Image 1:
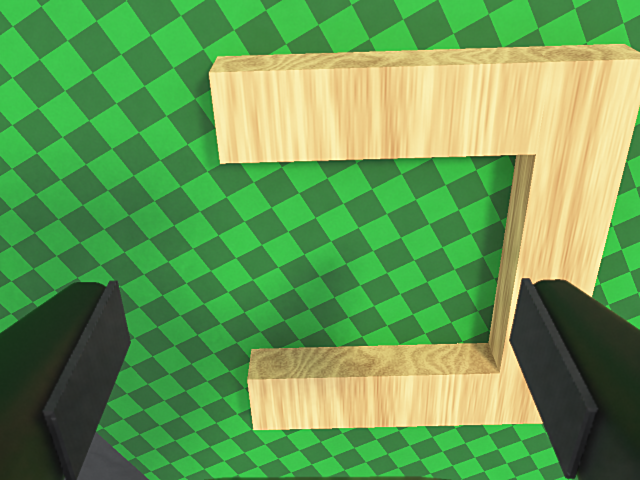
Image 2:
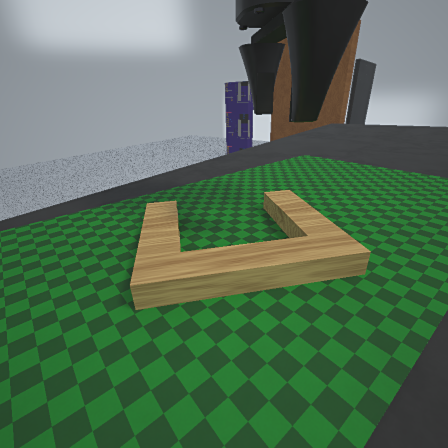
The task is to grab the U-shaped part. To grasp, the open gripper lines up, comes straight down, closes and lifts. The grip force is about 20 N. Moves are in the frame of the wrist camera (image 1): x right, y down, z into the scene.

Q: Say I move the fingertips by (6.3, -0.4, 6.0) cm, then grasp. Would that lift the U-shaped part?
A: No.
